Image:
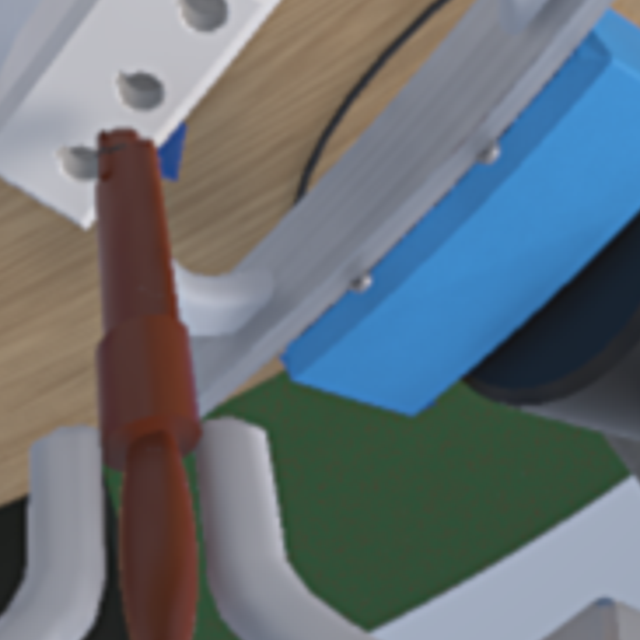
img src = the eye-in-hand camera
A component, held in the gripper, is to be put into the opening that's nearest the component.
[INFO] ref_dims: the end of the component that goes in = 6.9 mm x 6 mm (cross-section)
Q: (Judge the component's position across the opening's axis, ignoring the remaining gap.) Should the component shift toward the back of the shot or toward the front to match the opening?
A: Toward the front

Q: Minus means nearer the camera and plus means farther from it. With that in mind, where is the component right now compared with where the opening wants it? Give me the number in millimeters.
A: +3.7 mm

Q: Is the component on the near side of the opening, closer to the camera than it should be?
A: No

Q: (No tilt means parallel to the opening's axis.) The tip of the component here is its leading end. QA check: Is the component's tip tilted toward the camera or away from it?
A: The tip is tilted 6° toward the camera.

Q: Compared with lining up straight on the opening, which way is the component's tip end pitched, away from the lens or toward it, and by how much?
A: Toward the lens, 6°

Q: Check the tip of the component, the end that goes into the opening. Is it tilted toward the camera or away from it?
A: Toward the camera

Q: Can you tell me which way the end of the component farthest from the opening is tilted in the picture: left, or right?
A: Right

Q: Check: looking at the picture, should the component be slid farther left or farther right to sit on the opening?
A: Farther right

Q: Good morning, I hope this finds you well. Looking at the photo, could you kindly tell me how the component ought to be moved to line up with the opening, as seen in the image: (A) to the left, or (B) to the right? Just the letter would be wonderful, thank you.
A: B

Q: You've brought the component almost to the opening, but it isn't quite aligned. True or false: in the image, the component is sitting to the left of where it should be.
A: True
